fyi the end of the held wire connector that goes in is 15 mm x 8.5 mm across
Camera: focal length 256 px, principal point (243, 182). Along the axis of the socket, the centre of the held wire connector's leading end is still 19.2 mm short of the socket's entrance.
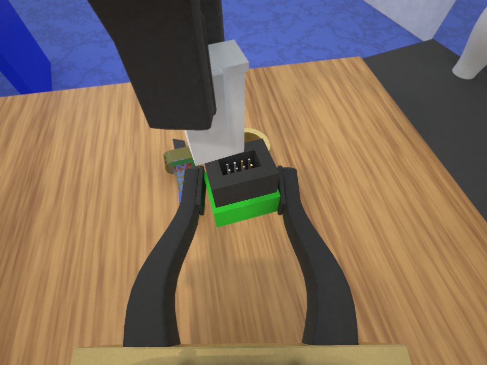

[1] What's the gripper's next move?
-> Tilt the held wire connector's back end 4 degrees away from the viewer, pivoting on its tip. Roll it 5 degrees clockwise, as seen from its back end. Shift the held wire connector 7.4 mm to the right and 10.3 mm away from the viewer. Then push it straight in.

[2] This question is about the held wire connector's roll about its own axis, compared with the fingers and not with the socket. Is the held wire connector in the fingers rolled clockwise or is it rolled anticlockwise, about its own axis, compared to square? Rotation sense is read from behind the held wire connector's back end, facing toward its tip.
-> anticlockwise

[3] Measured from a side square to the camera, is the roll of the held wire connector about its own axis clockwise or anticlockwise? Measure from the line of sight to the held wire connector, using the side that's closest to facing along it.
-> anticlockwise

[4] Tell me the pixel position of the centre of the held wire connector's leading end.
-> (216, 148)

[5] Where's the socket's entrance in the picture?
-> (239, 162)

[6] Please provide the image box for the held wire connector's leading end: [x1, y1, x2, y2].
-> [188, 132, 244, 166]

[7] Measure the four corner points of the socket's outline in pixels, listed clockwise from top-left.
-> (217, 158), (254, 150), (261, 166), (222, 175)

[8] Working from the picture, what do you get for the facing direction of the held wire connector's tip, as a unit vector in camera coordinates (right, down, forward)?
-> [-0.01, 0.53, 0.85]

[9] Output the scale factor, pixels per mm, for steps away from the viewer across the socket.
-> 1.9

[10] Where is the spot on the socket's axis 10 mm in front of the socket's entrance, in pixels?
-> (238, 144)

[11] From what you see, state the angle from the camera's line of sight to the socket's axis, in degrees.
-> 41 degrees

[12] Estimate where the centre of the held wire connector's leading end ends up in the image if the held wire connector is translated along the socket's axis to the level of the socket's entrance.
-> (221, 185)

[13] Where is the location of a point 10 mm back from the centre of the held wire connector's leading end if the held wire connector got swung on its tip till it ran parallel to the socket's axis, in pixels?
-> (212, 123)

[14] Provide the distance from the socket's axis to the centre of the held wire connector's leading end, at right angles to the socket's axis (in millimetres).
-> 12.7 mm
